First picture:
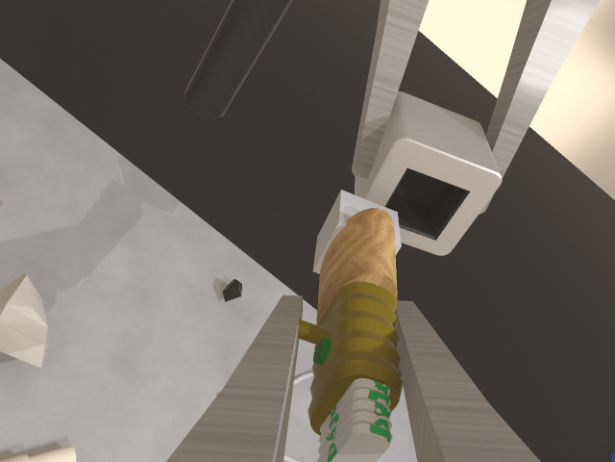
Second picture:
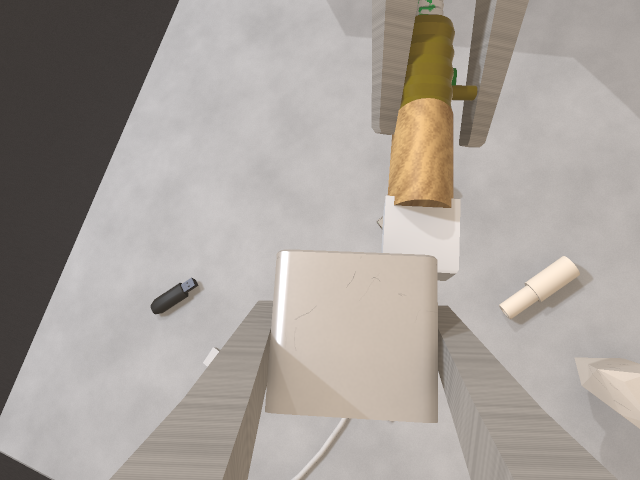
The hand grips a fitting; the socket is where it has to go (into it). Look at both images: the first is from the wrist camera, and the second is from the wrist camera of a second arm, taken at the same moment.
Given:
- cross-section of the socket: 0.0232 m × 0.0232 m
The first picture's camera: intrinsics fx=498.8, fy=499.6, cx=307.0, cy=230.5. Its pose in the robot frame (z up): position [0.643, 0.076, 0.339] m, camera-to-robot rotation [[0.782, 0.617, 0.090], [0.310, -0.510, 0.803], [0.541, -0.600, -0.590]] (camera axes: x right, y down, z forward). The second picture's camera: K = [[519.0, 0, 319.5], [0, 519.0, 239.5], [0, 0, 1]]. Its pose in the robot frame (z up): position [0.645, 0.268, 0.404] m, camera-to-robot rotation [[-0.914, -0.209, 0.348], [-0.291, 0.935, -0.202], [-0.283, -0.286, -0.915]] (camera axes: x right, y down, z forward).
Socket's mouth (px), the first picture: [422, 206]
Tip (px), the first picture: [356, 222]
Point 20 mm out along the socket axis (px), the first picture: [427, 240]
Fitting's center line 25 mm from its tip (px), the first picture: [355, 263]
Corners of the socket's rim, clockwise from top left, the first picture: [408, 170], [466, 192], [435, 238], [380, 218]
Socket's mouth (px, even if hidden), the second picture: [355, 268]
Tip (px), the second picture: [416, 275]
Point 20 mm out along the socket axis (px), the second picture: [358, 203]
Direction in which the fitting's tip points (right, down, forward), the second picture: [-0.07, 0.98, -0.17]
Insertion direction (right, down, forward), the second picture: [-0.05, 0.97, -0.24]
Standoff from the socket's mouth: 1.7 mm
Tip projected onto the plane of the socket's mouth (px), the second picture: [416, 280]
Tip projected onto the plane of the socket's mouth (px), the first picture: [356, 220]
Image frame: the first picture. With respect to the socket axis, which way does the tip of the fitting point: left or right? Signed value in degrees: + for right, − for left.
-1
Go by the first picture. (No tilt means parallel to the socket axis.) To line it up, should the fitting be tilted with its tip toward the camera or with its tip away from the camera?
Tilt it 4° with its tip toward the camera.
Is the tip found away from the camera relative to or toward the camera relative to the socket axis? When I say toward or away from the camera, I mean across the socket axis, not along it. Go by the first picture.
Away
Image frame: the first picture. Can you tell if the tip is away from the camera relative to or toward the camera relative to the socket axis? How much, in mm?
4.7 mm away
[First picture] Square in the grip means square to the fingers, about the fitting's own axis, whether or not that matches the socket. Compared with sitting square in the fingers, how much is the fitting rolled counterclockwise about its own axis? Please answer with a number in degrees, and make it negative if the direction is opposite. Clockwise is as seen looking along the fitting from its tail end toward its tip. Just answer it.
-21
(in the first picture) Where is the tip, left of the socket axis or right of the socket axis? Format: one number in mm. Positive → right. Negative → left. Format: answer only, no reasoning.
-24.7
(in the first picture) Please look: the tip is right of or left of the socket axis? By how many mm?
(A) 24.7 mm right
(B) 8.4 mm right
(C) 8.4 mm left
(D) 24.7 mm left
D
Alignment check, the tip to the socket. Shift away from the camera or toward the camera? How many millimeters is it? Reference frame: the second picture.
17.0 mm toward
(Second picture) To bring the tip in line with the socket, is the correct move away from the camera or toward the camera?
Toward
